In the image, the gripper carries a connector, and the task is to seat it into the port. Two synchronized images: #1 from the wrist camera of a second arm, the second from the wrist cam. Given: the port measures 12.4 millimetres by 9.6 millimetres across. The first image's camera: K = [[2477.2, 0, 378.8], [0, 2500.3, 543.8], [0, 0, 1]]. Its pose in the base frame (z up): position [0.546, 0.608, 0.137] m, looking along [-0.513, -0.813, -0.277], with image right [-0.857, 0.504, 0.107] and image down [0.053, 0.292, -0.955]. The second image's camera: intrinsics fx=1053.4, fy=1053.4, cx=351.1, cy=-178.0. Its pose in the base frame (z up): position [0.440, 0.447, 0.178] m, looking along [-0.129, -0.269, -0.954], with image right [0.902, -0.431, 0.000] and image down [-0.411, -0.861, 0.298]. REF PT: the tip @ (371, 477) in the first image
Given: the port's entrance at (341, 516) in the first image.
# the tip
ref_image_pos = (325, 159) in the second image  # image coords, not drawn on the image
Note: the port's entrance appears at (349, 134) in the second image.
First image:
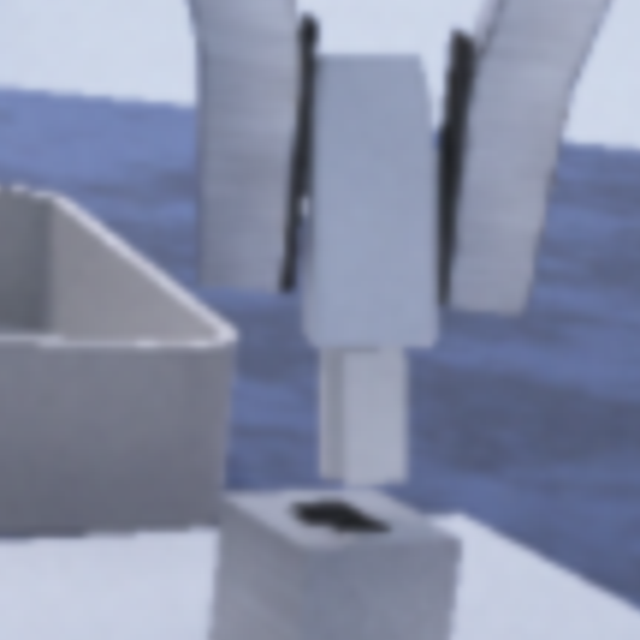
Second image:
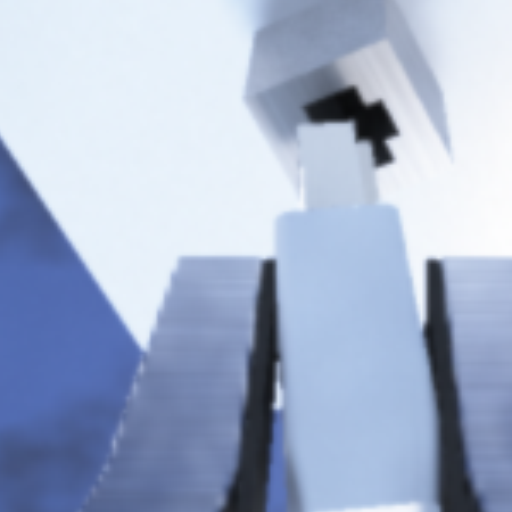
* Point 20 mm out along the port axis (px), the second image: (349, 241)

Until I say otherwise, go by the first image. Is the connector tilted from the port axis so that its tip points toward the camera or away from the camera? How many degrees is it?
Toward, 8 degrees
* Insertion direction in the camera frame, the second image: [0.00, -0.30, 0.95]
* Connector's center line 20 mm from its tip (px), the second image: (341, 295)

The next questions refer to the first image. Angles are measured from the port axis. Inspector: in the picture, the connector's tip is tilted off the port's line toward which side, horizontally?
Right

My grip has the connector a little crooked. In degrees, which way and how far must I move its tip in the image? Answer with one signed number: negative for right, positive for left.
7°
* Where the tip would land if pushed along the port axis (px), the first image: (367, 517)

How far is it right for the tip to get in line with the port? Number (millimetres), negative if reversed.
-2.9

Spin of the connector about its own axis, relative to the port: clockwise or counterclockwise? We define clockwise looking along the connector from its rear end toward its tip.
Clockwise

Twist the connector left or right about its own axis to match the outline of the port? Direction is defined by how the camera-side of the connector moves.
Right
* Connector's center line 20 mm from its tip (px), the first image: (368, 297)
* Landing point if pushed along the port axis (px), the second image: (325, 136)
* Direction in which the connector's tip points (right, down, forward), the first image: [0.01, 0.99, 0.14]
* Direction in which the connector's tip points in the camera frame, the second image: [-0.11, -0.43, 0.89]
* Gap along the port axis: 4.7 mm
